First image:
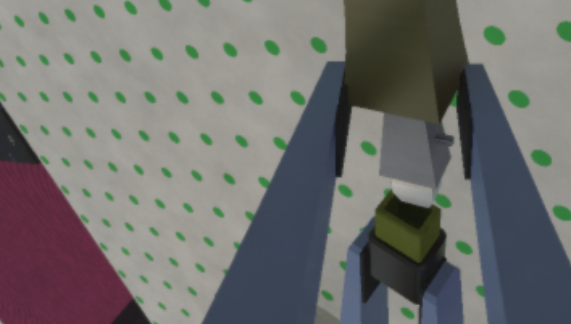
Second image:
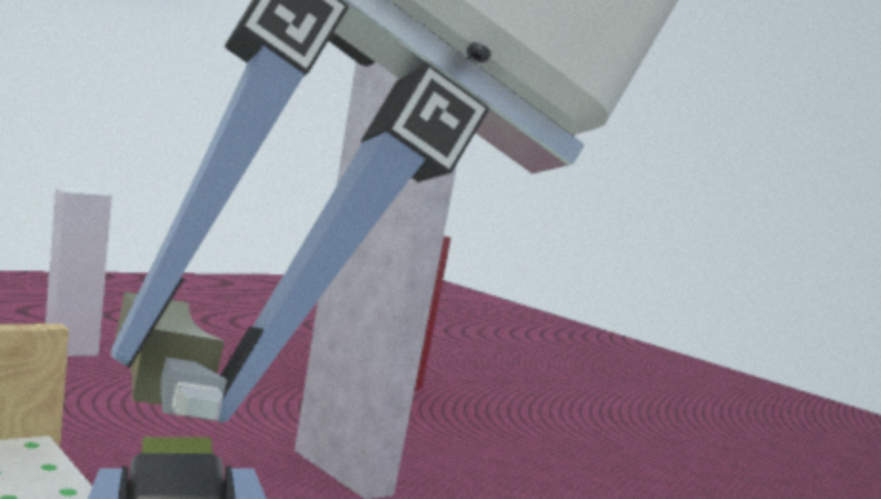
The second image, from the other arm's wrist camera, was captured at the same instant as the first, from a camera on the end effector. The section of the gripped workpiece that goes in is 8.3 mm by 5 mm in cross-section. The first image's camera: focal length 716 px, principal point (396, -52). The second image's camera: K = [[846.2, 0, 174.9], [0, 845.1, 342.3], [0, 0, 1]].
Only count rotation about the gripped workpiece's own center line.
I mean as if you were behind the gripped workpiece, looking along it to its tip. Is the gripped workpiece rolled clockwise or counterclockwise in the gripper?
Clockwise
